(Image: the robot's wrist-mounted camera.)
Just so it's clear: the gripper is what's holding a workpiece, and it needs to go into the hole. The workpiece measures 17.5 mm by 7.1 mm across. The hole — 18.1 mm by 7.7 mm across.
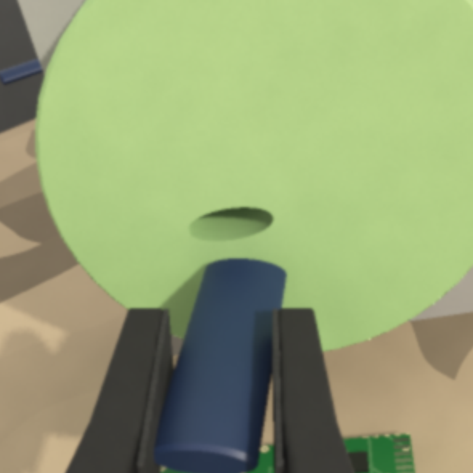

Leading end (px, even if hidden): [246, 270]
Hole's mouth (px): [230, 224]
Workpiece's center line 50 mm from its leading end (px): [205, 446]
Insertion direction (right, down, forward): [0.00, -0.55, 0.83]
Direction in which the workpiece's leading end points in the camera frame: [0.11, -0.55, 0.83]
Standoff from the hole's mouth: 2.4 mm
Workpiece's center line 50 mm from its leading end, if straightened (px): [241, 447]
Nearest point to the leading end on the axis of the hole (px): [230, 230]
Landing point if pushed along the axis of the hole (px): [246, 263]
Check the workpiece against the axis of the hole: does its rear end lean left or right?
Left
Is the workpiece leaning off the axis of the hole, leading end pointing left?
No
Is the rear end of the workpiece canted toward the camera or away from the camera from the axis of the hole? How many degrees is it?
Away, 1 degree
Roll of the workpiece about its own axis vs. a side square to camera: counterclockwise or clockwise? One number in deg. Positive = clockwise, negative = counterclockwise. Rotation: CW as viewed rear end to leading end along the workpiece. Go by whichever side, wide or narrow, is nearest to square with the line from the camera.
-11
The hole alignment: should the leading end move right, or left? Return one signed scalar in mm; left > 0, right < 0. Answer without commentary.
3.7
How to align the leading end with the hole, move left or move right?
Left
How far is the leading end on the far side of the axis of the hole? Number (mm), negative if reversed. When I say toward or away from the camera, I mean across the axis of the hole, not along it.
9.7
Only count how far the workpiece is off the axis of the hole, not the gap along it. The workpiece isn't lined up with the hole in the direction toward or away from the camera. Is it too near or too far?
Too far
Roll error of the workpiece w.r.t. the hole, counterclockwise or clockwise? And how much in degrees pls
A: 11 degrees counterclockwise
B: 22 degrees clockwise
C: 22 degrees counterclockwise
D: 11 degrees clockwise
D
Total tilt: 6 degrees
